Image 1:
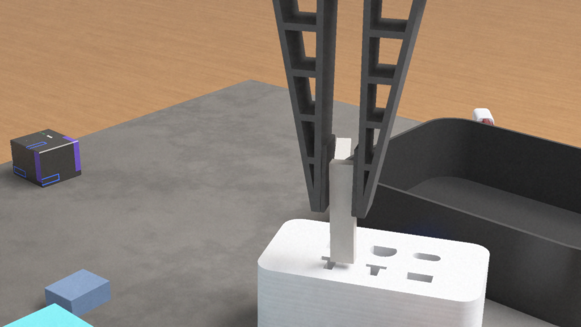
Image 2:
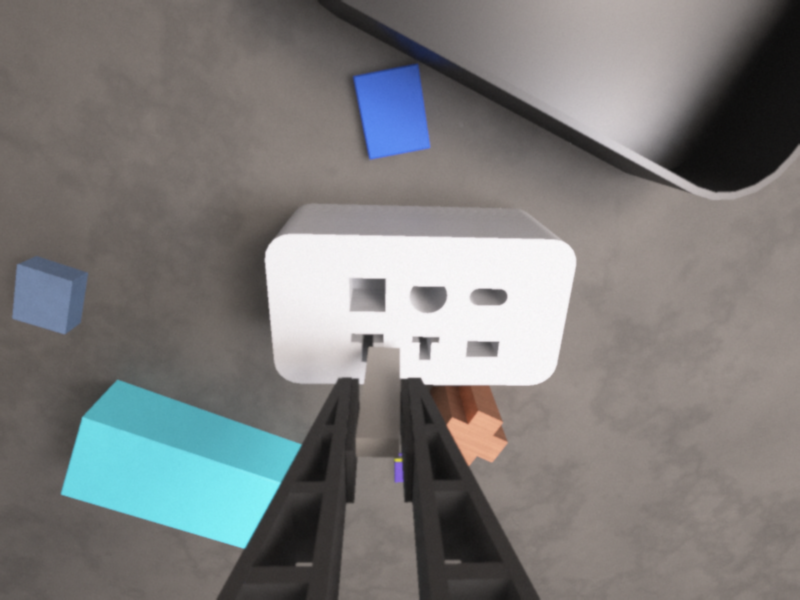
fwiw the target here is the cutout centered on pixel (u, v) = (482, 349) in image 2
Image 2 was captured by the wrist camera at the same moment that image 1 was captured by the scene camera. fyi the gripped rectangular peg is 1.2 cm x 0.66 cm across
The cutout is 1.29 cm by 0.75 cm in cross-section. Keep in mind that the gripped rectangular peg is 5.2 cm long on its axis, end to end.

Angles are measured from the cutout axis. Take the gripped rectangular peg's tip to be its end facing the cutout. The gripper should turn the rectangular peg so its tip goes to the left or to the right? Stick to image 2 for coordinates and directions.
So the tip goes to the left.

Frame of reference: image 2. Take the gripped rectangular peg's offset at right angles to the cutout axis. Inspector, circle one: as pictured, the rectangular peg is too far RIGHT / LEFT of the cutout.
Left

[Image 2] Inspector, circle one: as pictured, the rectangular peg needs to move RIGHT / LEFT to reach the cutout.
Right

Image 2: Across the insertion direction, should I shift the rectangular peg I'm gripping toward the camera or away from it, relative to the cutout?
I should shift it away from the camera.
